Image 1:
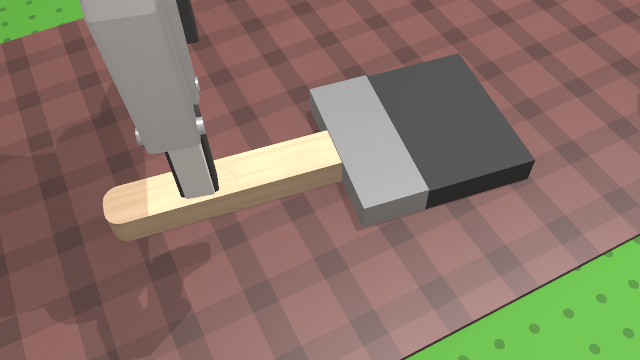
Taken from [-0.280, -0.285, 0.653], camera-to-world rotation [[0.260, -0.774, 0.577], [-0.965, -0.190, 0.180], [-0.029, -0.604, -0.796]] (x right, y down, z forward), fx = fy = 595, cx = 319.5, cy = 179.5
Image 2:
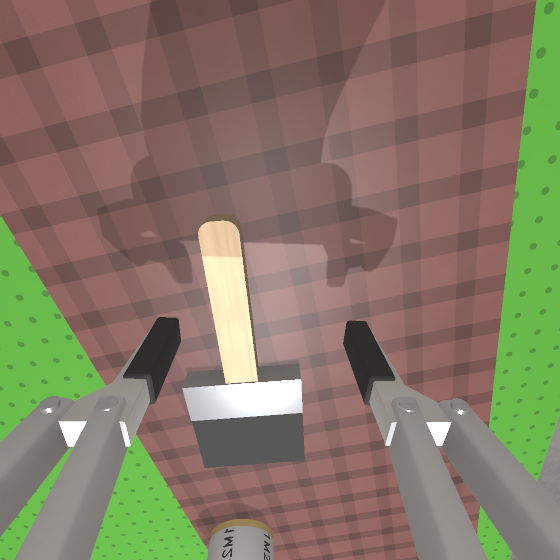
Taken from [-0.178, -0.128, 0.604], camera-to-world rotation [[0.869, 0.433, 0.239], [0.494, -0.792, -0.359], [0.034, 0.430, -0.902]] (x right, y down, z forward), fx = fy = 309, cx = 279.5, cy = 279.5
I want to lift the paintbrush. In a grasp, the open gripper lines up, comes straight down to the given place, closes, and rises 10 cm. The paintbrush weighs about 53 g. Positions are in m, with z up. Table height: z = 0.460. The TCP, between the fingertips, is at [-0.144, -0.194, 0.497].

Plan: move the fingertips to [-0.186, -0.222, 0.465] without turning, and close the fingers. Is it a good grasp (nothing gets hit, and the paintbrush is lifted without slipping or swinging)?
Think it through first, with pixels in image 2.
Open fingertips: [96, 301] and [233, 304]
Their height above the table: 0.005 m
Way in: a finger hits the paintbrush at [233, 300].
Answer: No

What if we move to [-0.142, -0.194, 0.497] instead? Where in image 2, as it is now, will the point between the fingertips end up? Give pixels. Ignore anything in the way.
[267, 333]

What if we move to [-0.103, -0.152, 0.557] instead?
[515, 421]
